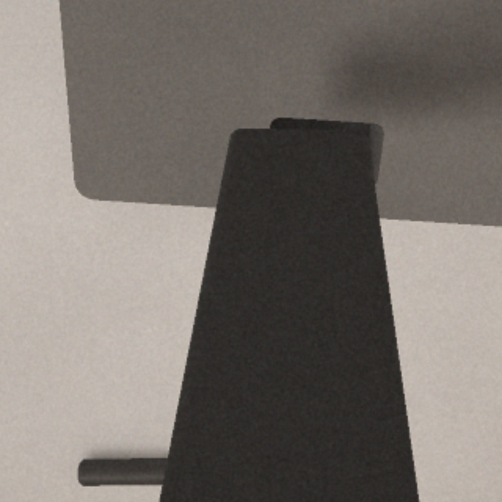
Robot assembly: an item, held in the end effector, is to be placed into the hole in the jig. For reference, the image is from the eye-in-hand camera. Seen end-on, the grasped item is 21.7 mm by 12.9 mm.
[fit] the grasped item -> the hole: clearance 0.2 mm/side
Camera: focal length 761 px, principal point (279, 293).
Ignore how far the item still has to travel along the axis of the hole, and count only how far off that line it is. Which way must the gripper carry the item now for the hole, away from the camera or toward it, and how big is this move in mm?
Away from the camera, 8 mm.

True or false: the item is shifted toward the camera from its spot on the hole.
True

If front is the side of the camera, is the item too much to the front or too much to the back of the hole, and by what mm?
Too much to the front, 8 mm.

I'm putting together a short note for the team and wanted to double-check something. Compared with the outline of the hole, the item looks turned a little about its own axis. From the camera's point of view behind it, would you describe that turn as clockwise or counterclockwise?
Counterclockwise

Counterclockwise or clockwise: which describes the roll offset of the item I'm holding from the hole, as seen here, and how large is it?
Counterclockwise, 3°.

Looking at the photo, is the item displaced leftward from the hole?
Yes

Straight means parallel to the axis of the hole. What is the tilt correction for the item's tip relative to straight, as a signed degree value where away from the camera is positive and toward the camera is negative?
+6°

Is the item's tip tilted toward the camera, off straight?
Yes.

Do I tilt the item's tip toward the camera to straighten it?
No.
